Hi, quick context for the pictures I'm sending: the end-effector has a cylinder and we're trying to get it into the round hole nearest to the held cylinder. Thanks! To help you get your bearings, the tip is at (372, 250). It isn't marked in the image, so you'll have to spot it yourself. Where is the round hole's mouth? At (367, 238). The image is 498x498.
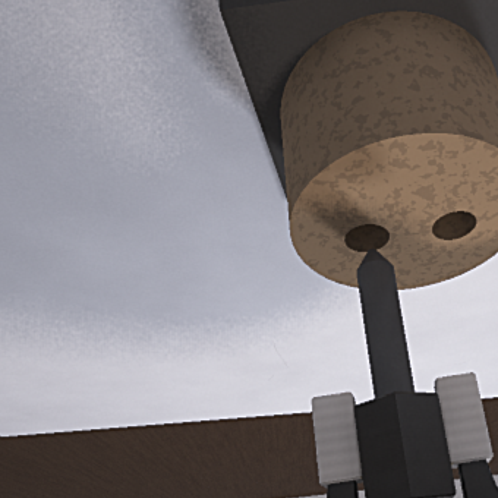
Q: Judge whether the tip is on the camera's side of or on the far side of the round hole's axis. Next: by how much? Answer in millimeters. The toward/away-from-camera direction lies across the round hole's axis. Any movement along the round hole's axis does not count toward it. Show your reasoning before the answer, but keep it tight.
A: Tip at (372, 250), round hole at (367, 238)
Gap along the axis ≈ 3.8 mm
Pushed straight in, it lands at (370, 239)
Its miss has a component of 0.9 px away from the camera
Scale that way ≈ 2.26 px/mm
Offset = 0.9 / 2.26 = 0.4 mm
So: 0.4 mm to the far side

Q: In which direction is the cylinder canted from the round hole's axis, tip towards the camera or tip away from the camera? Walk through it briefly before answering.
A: If it were straight, the cylinder would be seen about 55° from end-on
It's seen about 58° from end-on
Its back end leans 58 - 55 = 3° away from the camera, so its tip points towards the camera
So: towards
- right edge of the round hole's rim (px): (389, 235)
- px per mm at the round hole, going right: 3.7
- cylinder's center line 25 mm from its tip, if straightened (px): (384, 334)
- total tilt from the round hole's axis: 2°
